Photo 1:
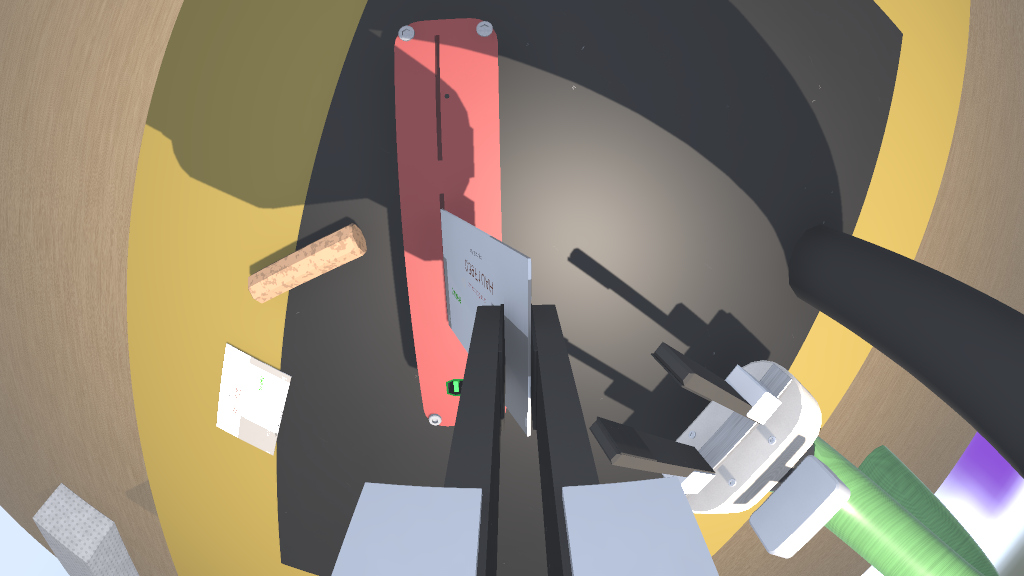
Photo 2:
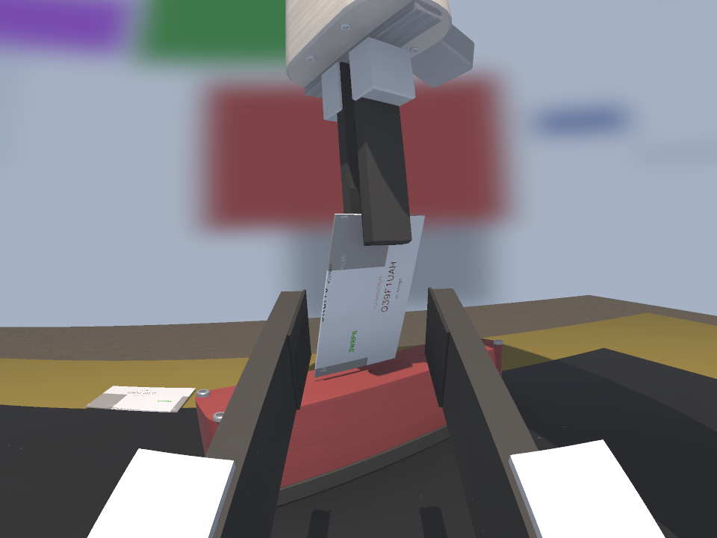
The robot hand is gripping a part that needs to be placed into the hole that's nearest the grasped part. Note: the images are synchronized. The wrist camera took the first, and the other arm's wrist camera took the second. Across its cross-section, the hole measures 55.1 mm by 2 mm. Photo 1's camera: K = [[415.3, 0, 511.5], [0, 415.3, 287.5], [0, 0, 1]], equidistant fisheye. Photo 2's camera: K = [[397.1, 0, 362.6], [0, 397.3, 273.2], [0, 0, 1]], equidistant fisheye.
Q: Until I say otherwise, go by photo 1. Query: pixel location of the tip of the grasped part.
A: (445, 269)
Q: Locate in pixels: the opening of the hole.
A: (445, 255)
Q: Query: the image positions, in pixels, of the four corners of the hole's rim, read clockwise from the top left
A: (439, 194), (443, 194), (451, 311), (447, 311)
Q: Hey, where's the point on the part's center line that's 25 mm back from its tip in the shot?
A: (461, 286)
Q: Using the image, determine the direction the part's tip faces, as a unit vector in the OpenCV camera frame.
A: [-0.40, -0.31, 0.86]
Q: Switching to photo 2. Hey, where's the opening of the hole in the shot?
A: (365, 369)
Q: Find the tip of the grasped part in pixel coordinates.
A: (357, 367)
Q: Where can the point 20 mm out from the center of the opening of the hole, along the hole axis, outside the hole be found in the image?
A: (364, 335)
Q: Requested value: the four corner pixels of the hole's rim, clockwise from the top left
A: (322, 379), (400, 359), (403, 360), (324, 380)
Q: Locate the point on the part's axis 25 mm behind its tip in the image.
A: (364, 328)
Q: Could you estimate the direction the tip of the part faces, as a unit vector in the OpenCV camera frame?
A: [-0.15, 0.93, 0.33]
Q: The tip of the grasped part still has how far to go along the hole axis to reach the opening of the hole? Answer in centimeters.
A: 0.25 cm
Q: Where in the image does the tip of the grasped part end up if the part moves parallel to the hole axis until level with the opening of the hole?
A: (357, 371)
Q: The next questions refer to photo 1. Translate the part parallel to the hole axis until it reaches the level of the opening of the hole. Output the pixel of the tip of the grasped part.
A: (445, 267)
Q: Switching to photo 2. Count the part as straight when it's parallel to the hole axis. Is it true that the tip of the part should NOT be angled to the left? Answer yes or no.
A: yes
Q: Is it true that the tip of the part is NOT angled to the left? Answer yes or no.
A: no
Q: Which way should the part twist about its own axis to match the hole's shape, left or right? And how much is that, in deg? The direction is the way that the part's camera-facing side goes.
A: 0°
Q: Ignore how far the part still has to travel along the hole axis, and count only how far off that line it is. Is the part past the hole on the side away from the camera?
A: No
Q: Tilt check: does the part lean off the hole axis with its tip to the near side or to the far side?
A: Far side
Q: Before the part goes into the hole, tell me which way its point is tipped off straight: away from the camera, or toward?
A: Away
